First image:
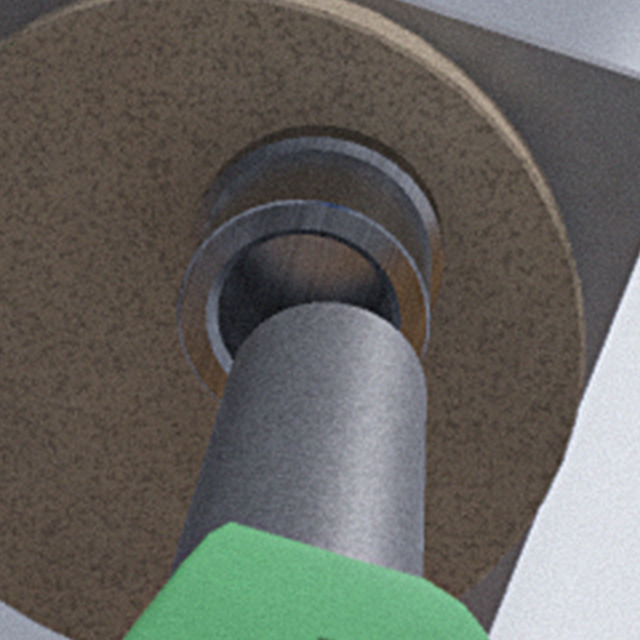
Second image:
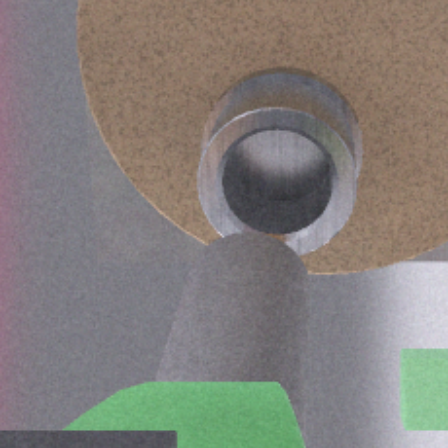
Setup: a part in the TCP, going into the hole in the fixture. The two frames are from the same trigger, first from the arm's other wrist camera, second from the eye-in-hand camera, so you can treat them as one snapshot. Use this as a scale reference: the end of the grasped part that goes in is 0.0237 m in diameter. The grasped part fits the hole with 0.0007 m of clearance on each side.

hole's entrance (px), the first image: x=303, y=320
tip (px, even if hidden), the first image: x=328, y=387
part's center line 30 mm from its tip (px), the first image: x=308, y=511
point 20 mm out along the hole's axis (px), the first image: x=291, y=379
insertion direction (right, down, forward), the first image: [0.00, -0.32, 0.95]
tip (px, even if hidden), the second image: x=249, y=285
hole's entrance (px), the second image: x=277, y=185
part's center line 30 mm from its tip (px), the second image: x=236, y=361
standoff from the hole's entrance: 36.2 mm
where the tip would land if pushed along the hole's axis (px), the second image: x=261, y=218
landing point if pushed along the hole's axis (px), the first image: x=344, y=279

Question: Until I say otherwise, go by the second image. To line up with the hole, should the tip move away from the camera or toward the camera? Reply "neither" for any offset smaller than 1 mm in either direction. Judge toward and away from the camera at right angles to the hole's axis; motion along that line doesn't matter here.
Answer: toward

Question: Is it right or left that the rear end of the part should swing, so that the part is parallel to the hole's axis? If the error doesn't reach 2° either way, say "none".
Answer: none

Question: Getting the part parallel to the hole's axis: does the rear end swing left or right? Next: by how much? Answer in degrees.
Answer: 0.0°
